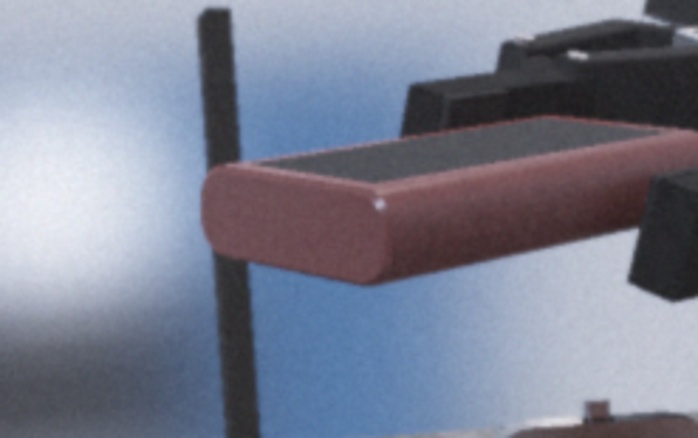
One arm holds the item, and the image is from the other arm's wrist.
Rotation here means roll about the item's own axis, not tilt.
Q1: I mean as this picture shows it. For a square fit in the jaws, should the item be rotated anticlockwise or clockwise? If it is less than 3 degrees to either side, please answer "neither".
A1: clockwise
